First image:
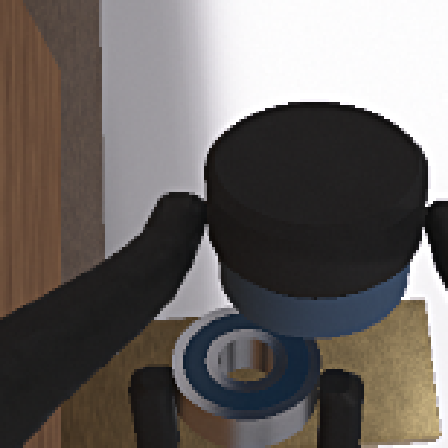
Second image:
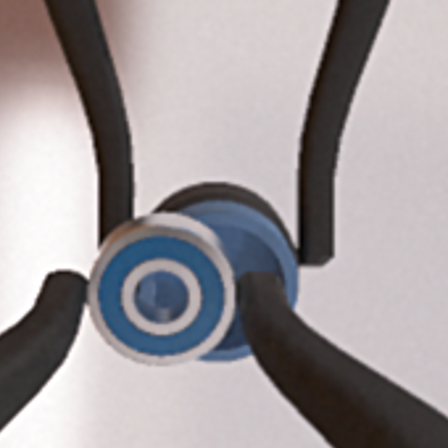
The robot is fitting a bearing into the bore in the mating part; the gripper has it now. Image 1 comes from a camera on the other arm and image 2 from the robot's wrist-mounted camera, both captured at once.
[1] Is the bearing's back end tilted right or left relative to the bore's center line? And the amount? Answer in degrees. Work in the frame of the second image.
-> left, 2 deg
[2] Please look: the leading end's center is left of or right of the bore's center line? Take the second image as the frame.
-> left
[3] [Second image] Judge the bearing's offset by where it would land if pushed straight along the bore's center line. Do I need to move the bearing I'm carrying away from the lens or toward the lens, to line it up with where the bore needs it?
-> I need to move it away from the lens.
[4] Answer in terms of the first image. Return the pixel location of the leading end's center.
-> (246, 359)
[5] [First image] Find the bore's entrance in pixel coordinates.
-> (314, 270)
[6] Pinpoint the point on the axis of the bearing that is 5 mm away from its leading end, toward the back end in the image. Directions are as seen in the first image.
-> (246, 377)
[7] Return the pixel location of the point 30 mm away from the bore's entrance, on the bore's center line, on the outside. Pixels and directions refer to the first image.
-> (311, 385)
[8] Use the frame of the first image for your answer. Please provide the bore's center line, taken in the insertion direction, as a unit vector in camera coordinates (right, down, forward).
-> [0.02, -0.77, -0.64]
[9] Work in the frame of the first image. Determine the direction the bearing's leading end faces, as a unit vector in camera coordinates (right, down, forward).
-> [0.05, -0.75, -0.66]
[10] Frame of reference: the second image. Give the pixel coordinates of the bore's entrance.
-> (219, 289)
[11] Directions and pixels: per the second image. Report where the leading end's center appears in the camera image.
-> (162, 282)
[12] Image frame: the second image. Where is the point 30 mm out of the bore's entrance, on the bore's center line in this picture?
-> (230, 343)
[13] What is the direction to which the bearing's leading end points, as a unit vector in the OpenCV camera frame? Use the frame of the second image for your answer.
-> [0.04, -0.32, 0.95]
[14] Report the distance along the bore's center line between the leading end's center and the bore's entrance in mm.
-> 16 mm
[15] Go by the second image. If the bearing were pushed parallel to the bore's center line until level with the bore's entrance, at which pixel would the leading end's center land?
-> (162, 258)
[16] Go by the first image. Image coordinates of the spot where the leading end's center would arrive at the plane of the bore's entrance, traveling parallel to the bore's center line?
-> (244, 295)
